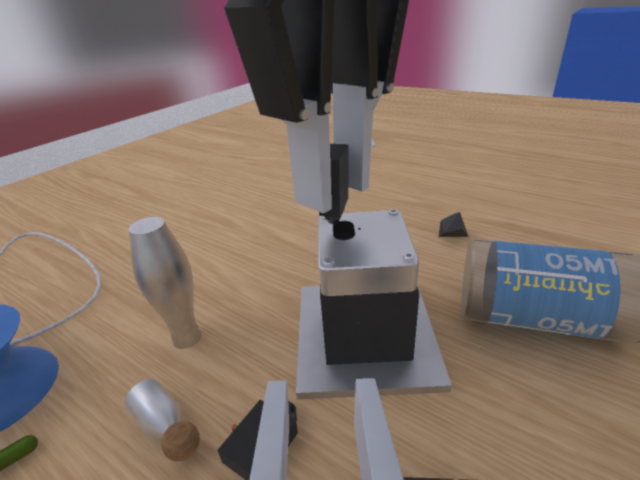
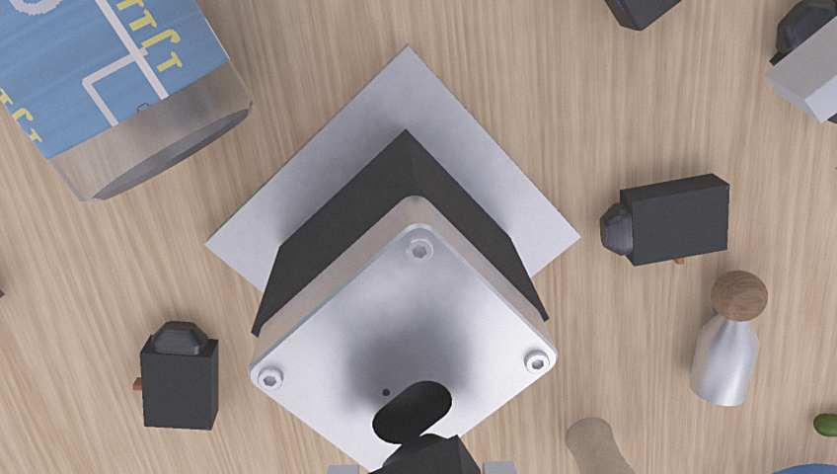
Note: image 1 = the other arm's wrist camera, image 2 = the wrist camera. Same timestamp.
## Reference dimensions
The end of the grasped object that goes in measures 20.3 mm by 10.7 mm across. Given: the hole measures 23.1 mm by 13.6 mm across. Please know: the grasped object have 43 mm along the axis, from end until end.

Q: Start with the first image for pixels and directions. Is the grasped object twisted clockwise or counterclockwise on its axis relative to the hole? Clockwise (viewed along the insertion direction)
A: clockwise
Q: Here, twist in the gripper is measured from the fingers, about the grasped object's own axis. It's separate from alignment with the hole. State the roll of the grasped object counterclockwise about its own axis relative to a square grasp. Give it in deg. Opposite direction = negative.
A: 28
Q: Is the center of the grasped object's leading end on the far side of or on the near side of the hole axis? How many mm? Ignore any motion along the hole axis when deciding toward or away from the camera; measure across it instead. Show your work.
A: The first image: tip at (334, 219), hole at (343, 230)
The second image: tip at (419, 446), hole at (412, 413)
Let g be the gap along the axis, d the offset away from the first image's camera, and s the offset to the right in the first image
s ≈ -5.2 mm
In the first image it looks 6.5 mm out along the axis: 0.85 g + 0.52 d + 0.01 s = 6.5
In the second image it looks 1.3 mm across the axis (right is positive): -0.79 d - 0.62 s = 1.3
Solving: g = 6.2 mm, d = 2.4 mm
Answer: far side, 2.4 mm
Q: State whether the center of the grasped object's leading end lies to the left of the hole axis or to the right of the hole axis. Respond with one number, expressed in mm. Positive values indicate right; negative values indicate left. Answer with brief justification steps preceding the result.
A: Tip at (334, 219), hole at (343, 230)
Gap along the axis ≈ 6.1 mm
Pushed straight in, it lands at (335, 228)
Its miss has a component of 8.5 px left
Scale that way ≈ 1.63 px/mm
Offset = 8.5 / 1.63 = 5.2 mm
Answer: -5.2
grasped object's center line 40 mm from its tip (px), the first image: (333, 156)
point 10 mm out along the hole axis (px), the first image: (343, 215)
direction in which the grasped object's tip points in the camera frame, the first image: [0.04, 0.85, 0.53]
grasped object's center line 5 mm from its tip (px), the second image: (420, 461)
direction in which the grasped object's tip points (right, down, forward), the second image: [-0.03, -0.39, 0.92]
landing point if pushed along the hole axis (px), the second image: (418, 430)
